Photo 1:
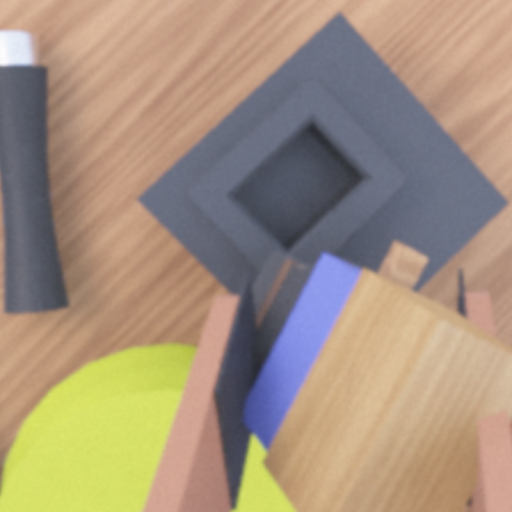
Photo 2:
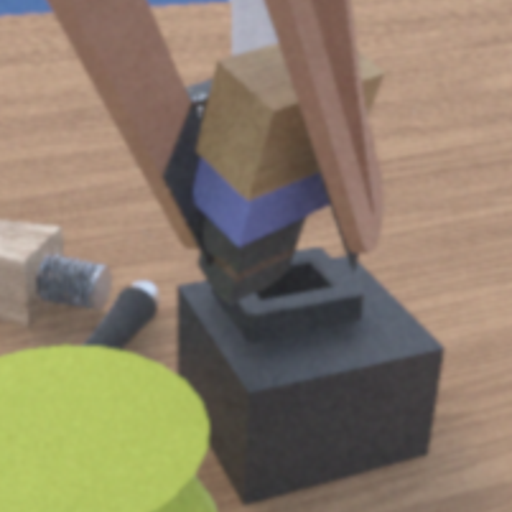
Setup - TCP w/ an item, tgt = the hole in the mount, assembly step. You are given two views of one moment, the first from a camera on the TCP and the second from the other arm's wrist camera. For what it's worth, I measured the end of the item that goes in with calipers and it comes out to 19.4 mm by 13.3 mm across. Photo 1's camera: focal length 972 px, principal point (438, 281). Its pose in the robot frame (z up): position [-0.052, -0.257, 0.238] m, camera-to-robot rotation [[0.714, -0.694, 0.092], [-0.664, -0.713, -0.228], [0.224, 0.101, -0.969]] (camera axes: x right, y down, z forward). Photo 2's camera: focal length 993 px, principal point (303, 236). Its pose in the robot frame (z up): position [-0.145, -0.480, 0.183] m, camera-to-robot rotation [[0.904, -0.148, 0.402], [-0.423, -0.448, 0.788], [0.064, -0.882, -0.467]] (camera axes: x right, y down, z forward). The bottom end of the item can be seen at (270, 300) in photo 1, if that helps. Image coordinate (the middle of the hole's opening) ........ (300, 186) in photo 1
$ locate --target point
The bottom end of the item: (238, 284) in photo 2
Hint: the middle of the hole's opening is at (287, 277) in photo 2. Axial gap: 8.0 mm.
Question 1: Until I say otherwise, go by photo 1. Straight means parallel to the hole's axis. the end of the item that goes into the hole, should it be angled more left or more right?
right

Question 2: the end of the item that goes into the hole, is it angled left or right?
left

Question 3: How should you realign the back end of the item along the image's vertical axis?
Tilt it up

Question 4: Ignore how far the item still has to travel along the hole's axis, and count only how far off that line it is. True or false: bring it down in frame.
False

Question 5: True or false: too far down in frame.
True

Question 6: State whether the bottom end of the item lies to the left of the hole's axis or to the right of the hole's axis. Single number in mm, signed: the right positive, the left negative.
-6.6

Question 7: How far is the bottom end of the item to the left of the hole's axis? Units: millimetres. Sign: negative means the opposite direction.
6.6

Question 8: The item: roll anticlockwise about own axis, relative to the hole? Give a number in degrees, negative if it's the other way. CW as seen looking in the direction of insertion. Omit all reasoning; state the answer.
20

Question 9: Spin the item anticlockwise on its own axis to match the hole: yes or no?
no

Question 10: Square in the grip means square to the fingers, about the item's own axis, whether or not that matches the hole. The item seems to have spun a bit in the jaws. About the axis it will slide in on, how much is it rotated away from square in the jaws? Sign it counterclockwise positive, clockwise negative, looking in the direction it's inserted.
-32°

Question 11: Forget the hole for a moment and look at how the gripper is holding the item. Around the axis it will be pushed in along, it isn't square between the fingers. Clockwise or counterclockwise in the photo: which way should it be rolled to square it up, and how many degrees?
counterclockwise, 32 degrees
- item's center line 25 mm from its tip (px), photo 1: (317, 344)
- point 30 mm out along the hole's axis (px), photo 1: (315, 188)
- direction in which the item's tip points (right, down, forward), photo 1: [-0.46, -0.28, 0.84]
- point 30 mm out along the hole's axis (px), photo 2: (294, 178)
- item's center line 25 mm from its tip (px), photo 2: (259, 213)
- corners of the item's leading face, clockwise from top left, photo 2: (207, 282), (246, 264), (268, 286), (229, 305)
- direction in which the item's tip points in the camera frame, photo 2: [-0.25, 0.70, 0.67]
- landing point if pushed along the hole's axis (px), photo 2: (237, 311)
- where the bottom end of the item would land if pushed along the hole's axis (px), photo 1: (268, 295)
